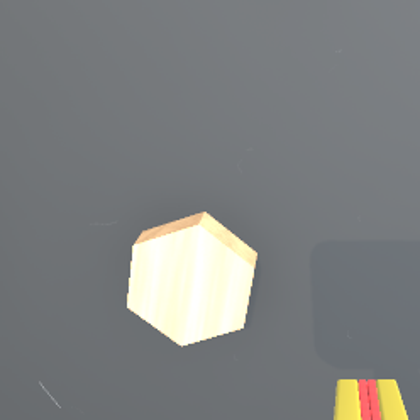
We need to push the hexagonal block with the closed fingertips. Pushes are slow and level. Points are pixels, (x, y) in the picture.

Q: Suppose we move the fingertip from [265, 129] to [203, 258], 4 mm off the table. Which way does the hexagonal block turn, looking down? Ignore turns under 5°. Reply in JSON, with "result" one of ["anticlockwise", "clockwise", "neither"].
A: {"result": "neither"}
